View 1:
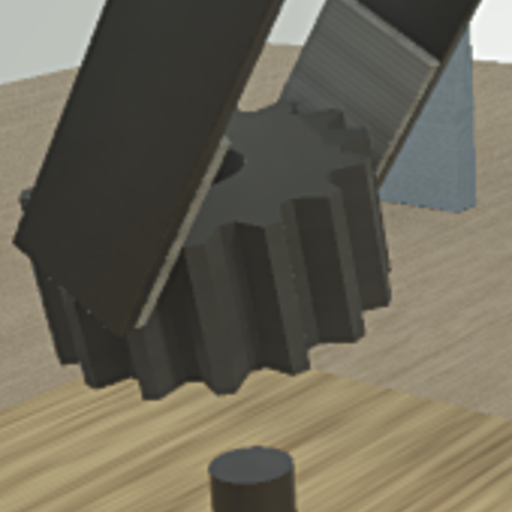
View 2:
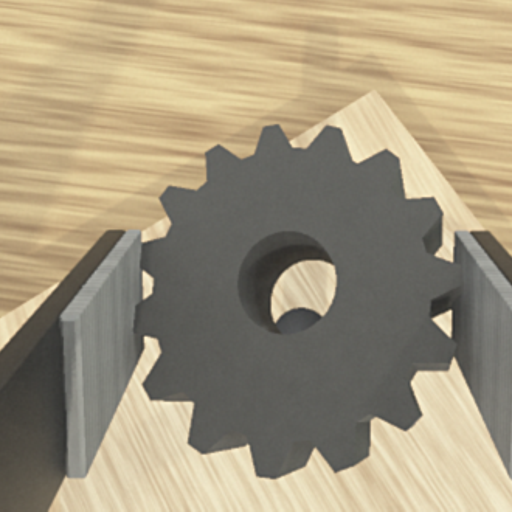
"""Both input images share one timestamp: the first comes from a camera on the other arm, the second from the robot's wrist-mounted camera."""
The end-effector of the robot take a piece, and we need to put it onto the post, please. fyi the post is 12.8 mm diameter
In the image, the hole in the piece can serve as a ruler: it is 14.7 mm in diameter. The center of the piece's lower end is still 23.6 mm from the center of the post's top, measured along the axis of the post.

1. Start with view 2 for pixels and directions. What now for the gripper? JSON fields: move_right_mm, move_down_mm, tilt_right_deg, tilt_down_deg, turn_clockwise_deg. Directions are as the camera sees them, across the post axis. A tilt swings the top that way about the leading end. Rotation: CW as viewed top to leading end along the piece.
{"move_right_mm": -1.7, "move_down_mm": 4.2, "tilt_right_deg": 11, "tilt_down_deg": 0, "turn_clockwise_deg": 0}
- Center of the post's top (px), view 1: [251, 464]
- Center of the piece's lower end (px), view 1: [223, 306]
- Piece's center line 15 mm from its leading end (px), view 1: [203, 214]
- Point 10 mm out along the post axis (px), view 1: [246, 401]
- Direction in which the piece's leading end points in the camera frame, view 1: [0.17, 0.89, 0.43]
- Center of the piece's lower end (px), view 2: [311, 302]
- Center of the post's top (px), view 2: [301, 339]
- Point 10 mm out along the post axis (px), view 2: [301, 335]
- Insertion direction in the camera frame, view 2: [0.01, 0.43, 0.90]
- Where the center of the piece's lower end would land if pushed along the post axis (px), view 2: [309, 318]
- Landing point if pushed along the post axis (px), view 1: [235, 454]
